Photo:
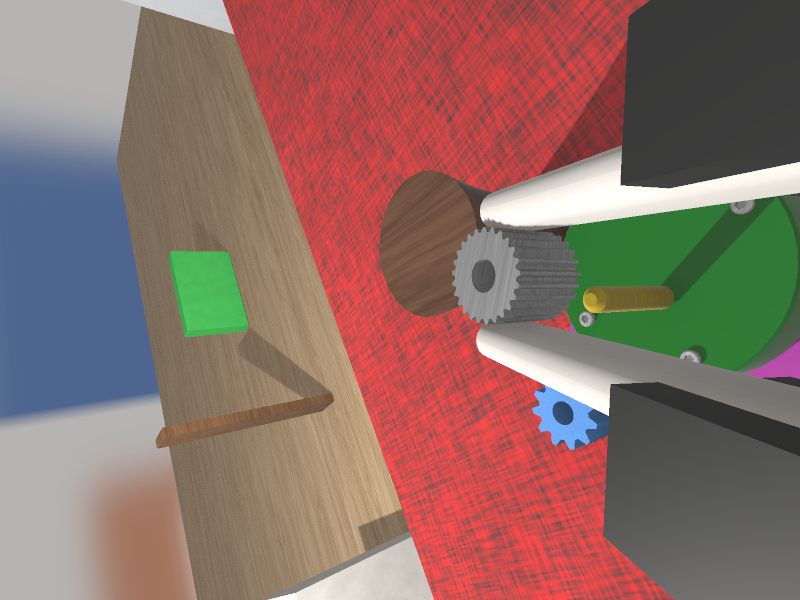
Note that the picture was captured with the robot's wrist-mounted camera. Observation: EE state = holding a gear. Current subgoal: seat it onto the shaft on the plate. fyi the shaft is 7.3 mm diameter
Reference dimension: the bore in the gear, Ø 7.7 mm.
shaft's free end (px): (590, 299)
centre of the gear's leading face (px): (541, 276)
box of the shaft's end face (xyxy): [584, 293, 596, 306]
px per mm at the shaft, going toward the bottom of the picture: 3.7
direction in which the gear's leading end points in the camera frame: [0.83, -0.02, 0.55]
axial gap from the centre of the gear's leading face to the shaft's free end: 20 mm
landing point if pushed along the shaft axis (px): (591, 277)
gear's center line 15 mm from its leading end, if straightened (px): (498, 275)

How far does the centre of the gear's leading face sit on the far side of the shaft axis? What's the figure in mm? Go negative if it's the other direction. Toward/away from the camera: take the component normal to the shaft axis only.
0
